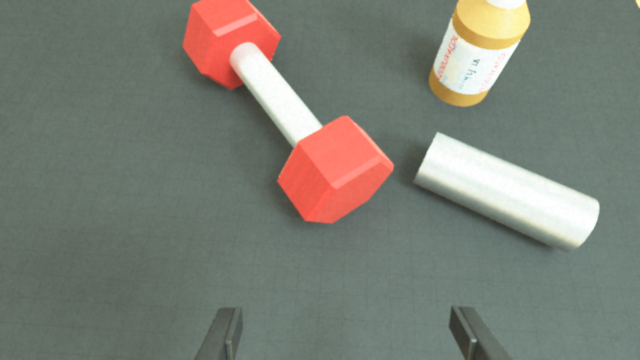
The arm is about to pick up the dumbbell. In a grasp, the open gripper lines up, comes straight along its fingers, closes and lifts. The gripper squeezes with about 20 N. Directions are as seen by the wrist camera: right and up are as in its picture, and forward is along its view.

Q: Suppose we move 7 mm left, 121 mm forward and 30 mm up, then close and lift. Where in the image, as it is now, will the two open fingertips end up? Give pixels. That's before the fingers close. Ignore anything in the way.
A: [270, 200] and [373, 200]

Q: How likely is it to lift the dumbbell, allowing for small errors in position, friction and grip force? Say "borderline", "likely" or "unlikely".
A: unlikely

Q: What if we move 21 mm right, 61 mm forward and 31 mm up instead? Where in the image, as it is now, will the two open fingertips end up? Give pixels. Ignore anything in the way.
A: [311, 206] and [448, 206]

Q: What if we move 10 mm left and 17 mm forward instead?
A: [225, 299] and [406, 298]

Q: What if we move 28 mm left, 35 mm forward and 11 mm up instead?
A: [193, 258] and [353, 258]
